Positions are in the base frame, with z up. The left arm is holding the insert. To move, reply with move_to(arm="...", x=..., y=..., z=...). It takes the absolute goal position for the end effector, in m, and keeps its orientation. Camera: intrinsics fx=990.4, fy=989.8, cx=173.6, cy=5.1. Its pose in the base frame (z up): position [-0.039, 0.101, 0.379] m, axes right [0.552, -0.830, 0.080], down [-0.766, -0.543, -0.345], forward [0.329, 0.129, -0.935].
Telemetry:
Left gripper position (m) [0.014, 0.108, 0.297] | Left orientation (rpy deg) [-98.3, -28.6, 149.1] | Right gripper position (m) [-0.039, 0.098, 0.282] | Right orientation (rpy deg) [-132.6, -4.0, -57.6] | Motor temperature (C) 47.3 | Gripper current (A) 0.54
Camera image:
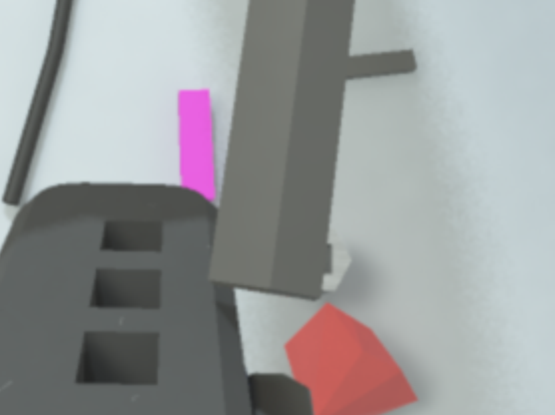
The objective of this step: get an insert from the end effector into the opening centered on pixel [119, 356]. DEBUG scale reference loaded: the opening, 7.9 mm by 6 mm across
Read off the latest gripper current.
0.54 A
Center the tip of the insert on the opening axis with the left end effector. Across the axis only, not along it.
move_to(arm="left", x=0.005, y=0.116, z=0.303)
